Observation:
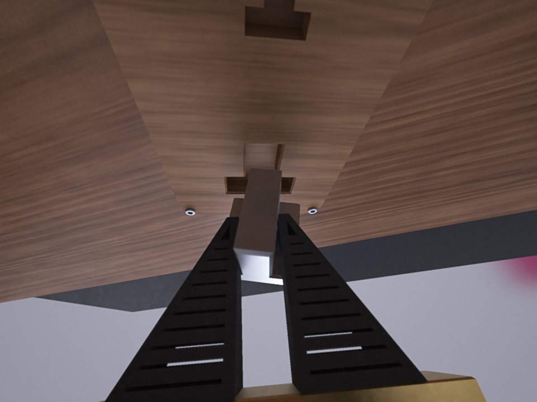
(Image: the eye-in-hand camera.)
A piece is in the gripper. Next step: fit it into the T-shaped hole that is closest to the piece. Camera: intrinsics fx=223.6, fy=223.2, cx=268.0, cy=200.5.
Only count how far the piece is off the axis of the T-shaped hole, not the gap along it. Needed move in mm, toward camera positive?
-2.4 mm

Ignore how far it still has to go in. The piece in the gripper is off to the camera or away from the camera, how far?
To the camera, 2.4 mm.

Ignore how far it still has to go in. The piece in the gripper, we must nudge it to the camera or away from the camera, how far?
Away from the camera, 2.4 mm.

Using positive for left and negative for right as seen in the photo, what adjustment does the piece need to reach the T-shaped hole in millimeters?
+2.0 mm

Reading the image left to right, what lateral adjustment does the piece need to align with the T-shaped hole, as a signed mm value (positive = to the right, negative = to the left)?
-2.0 mm

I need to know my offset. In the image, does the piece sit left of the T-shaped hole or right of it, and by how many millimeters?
Right of it, 2.0 mm

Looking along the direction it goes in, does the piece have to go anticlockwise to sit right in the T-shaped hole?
No

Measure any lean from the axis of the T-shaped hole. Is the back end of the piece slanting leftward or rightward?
It slants leftward.
